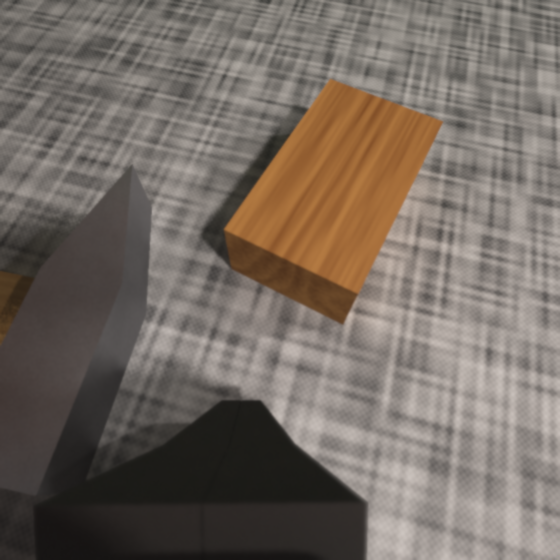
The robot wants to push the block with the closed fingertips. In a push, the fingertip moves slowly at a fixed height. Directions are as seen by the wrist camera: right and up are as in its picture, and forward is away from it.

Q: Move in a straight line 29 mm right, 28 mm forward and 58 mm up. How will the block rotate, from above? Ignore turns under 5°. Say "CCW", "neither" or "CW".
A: neither
